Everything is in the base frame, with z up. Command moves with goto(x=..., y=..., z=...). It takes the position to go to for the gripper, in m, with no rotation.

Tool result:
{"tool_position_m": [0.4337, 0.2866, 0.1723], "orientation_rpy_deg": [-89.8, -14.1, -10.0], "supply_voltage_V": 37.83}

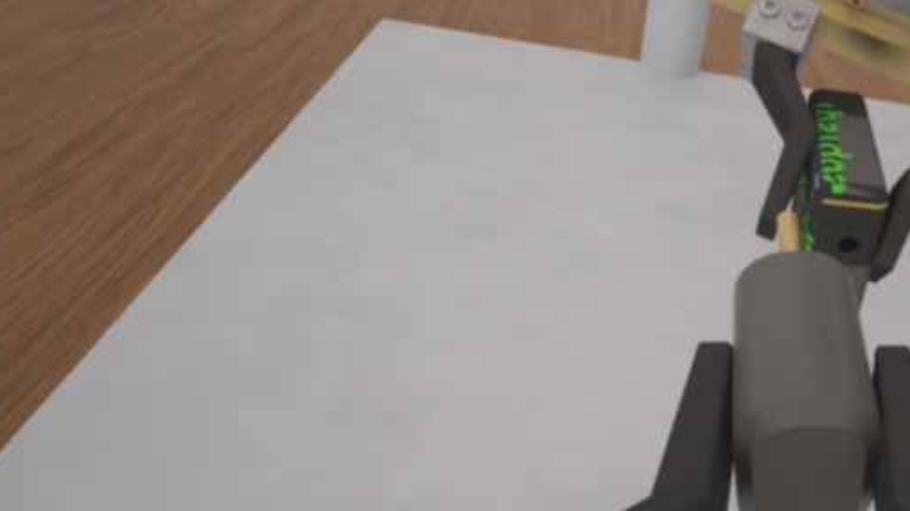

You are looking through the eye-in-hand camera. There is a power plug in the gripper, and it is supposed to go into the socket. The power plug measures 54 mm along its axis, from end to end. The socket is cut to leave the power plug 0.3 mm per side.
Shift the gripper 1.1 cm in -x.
goto(x=0.4227, y=0.2866, z=0.1723)
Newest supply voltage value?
37.83 V
